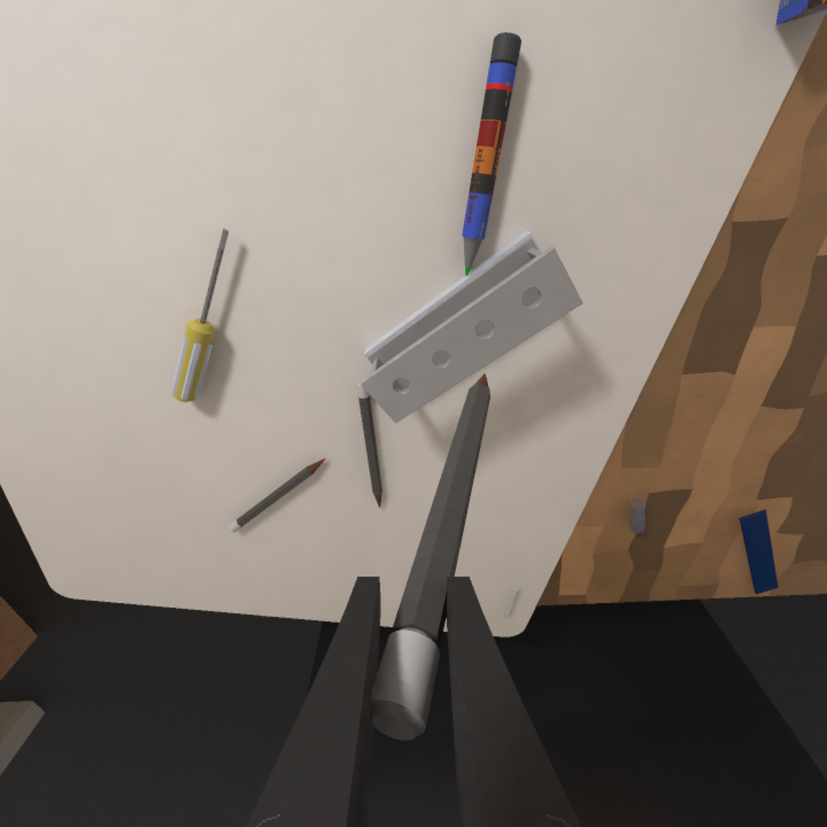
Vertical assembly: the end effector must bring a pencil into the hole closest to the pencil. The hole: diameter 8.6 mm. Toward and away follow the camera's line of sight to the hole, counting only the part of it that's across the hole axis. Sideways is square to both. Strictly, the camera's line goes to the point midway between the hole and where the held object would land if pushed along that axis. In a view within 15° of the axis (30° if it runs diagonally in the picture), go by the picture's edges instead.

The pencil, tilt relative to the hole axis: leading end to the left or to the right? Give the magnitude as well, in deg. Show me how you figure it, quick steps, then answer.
Leading end at (484, 374)
50 mm back along its center line: (463, 456)
If it were straight, that would be at (518, 461)
The difference has a component of 48.0 px to the left
At about 4.25 px/mm, that's 48.0 / 4.25 = 11.3 mm
Its tail end leans asin(11.3 / 50) = 13° that way, so its leading end points to the right
Final answer: Right, 13 degrees
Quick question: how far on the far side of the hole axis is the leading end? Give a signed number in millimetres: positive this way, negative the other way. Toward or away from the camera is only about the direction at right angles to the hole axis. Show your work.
Leading end at (484, 374), hole at (485, 329)
Gap along the axis ≈ 51.6 mm
Pushed straight in, it lands at (466, 329)
Its miss has a component of 8.5 px nearer to the camera
Scale that way ≈ 2.05 px/mm
Offset = 8.5 / 2.05 = 4.1 mm
Final answer: -4.1
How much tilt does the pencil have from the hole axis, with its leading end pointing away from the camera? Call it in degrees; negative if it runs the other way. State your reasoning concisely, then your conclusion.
Leading end at (484, 374)
50 mm back along its center line: (463, 456)
If it were straight, that would be at (518, 461)
The difference has a component of 20.9 px nearer to the camera
At about 3.44 px/mm, that's 20.9 / 3.44 = 6.1 mm
Its tail end leans asin(6.1 / 50) = 7° that way, so its leading end points further from the camera
Final answer: 7
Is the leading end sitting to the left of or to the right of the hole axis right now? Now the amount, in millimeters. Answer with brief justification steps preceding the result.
Leading end at (484, 374), hole at (485, 329)
Gap along the axis ≈ 51.6 mm
Pushed straight in, it lands at (466, 329)
Its miss has a component of 16.3 px to the left
Scale that way ≈ 2.22 px/mm
Offset = 16.3 / 2.22 = 7.3 mm
Final answer: Left, 7.3 mm
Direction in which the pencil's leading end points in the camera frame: [0.26, -0.48, 0.84]
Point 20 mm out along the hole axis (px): (492, 344)
